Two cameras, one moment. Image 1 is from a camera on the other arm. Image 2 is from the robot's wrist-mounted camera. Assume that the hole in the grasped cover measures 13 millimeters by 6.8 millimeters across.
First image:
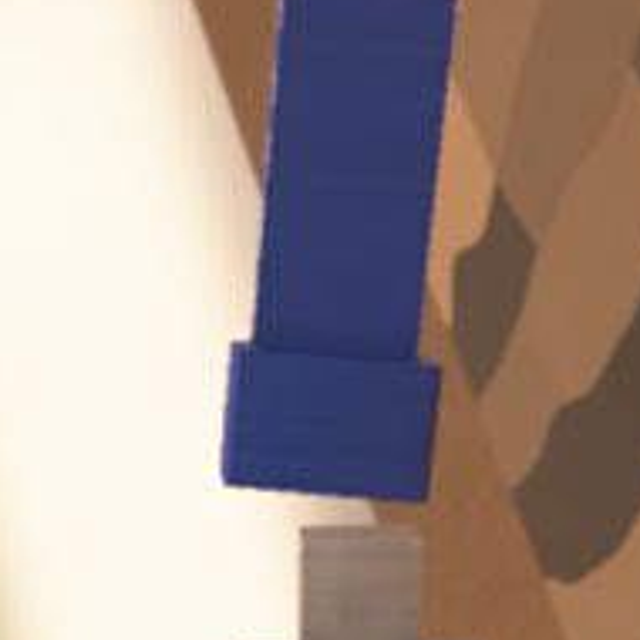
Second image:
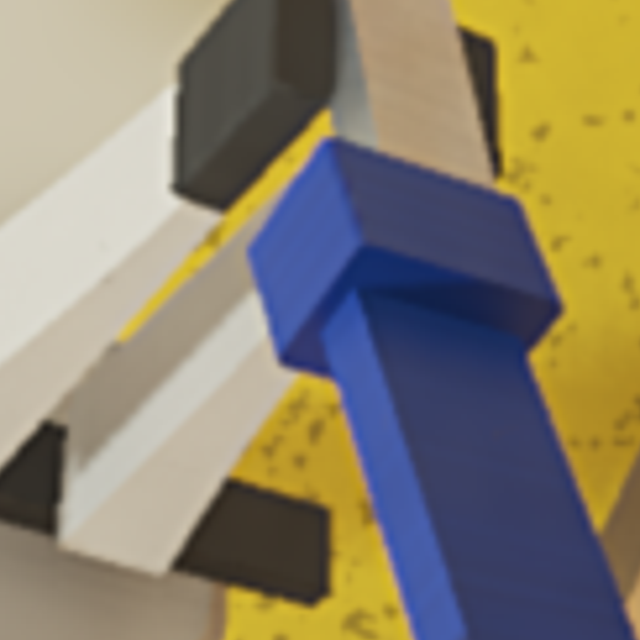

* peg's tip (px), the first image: (359, 532)
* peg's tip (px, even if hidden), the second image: (420, 198)
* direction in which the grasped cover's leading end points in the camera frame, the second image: [-0.20, -0.71, 0.67]
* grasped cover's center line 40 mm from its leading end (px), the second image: (512, 595)
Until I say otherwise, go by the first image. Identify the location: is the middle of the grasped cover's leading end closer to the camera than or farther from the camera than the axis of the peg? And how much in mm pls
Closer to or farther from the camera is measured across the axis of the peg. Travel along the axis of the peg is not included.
closer, 0.9 mm
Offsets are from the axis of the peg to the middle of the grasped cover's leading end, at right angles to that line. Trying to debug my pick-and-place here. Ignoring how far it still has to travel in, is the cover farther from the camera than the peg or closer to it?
Closer
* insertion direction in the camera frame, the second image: [-0.10, -0.73, 0.68]
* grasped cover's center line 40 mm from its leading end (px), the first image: (360, 71)
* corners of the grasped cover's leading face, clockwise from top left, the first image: (217, 466), (406, 481), (429, 505), (220, 488)
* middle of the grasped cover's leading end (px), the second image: (384, 225)
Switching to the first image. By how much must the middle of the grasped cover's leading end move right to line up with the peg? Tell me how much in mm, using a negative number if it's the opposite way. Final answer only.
4.2
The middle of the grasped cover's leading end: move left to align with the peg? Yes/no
no
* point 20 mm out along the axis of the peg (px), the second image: (455, 365)
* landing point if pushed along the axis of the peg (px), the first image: (317, 534)
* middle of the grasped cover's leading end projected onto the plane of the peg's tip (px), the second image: (376, 184)
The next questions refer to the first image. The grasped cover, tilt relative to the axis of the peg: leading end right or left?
left
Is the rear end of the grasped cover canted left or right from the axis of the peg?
right
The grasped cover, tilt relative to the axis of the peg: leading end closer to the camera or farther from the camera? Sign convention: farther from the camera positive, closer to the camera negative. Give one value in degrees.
-4
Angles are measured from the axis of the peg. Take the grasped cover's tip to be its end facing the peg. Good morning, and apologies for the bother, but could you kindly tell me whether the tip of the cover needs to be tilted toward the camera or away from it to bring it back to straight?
Away
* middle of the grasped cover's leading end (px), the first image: (318, 484)
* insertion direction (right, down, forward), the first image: [0.00, 0.97, 0.24]
